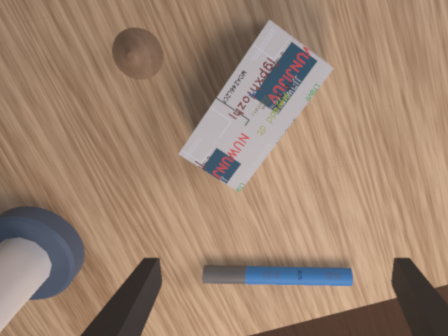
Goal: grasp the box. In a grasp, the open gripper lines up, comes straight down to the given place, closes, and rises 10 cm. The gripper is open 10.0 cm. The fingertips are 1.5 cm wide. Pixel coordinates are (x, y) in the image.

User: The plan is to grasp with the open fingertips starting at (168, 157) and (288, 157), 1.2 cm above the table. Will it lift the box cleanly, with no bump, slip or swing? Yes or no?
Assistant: No
